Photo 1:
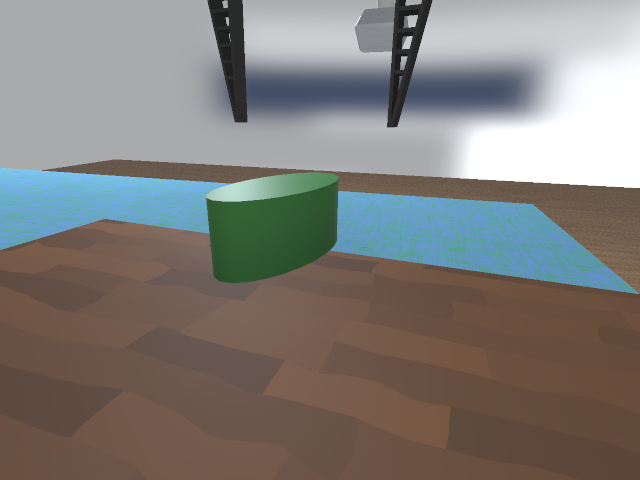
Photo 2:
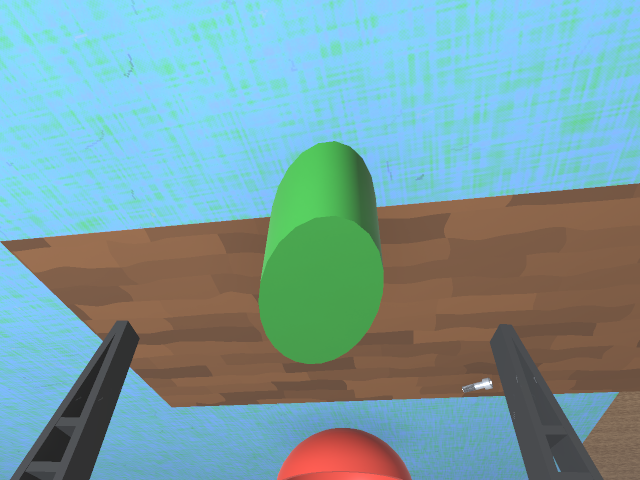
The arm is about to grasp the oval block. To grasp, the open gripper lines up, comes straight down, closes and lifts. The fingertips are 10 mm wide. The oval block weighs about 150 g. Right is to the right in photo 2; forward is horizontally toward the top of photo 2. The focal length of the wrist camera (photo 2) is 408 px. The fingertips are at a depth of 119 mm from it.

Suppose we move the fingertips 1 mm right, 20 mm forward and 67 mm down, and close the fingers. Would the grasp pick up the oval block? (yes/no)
no

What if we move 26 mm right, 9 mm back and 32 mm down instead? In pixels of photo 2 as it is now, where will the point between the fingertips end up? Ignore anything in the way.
(388, 266)

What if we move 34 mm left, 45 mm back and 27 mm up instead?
(205, 474)

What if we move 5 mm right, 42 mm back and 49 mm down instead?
(329, 283)

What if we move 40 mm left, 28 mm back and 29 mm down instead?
(213, 301)

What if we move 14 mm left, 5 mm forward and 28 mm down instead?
(271, 248)

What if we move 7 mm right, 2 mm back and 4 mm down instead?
(335, 323)

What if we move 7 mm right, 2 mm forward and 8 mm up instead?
(336, 352)
